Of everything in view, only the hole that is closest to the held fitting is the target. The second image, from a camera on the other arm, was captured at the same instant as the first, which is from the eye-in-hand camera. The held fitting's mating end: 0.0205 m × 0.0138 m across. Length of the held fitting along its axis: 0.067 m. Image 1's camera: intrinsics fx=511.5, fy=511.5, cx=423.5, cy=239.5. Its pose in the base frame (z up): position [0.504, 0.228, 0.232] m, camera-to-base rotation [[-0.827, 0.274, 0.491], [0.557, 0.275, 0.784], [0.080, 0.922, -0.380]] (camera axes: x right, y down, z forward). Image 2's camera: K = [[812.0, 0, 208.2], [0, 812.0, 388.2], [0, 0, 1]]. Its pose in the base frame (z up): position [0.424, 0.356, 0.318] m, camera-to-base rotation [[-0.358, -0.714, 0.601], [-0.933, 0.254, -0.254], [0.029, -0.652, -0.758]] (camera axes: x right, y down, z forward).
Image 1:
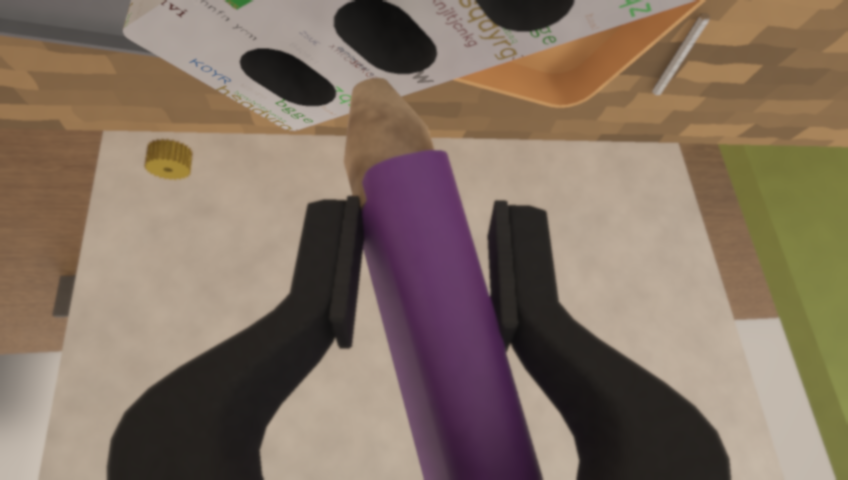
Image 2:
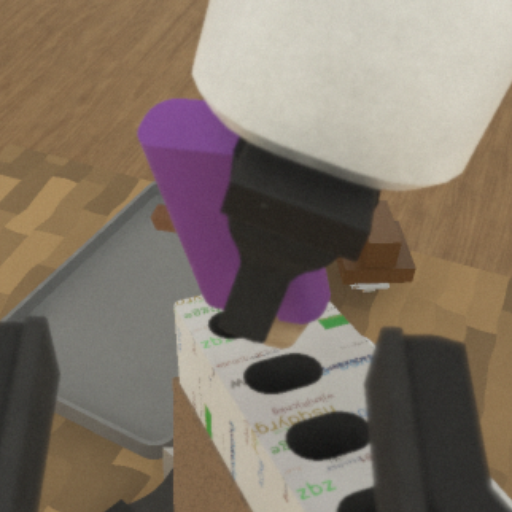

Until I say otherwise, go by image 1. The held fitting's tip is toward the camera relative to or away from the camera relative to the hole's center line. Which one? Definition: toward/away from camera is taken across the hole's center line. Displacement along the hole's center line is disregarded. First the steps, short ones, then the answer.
Image 1: tip at [369, 91], hole at [387, 40]
Image 2: tip at [278, 337], hole at [283, 373]
Let g be the gap along the axis, d the offset away from image 1's camera, and s the offset to the right in image 1
s ≈ -2.1 mm
In image 1 it looks 8.7 mm out along the axis: 0.79 g + 0.61 d + 0.01 s = 8.7
In image 2 it looks -1.5 mm across the axis (right is positive): -0.96 d - 0.28 s = -1.5
Solving: g = 9.4 mm, d = 2.2 mm
Final answer: away
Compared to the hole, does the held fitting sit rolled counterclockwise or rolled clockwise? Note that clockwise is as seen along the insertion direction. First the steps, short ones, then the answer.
Across its tip, its midline runs from [351, 94] to [386, 88]
Matched to the hole, that would run from [355, 99] to [383, 83]
So it's rolled about 47° clockwise
Final answer: clockwise
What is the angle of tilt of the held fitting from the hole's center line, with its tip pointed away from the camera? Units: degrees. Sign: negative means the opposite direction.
-6
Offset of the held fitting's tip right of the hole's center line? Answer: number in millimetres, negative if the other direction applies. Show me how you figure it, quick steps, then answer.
Tip at [369, 91], hole at [387, 40]
Gap along the axis ≈ 9.3 mm
Pushed straight in, it lands at [374, 46]
Its miss has a component of 12.0 px left
Scale that way ≈ 5.69 px/mm
Offset = 12.0 / 5.69 = 2.1 mm
Final answer: -2.1
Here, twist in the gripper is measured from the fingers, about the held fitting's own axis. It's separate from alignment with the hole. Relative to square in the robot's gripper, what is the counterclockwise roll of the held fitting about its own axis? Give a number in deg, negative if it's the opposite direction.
-14
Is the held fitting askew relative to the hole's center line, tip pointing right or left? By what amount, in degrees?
left, 20 degrees
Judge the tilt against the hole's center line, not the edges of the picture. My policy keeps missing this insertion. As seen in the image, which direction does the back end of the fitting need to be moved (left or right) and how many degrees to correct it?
Left, 20 degrees
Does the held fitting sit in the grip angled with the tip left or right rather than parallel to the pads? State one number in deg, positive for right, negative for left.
-17
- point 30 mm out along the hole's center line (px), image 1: [370, 199]
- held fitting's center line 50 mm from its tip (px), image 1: [448, 376]
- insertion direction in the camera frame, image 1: [0.07, -0.96, 0.29]
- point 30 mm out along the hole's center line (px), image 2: [286, 271]
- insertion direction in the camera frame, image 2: [0.04, 0.77, 0.64]
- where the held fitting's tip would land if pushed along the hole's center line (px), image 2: [277, 366]
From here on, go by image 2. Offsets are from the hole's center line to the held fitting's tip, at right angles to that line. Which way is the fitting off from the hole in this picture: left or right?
left
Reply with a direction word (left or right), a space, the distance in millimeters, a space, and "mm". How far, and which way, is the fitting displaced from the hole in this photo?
left 1.5 mm
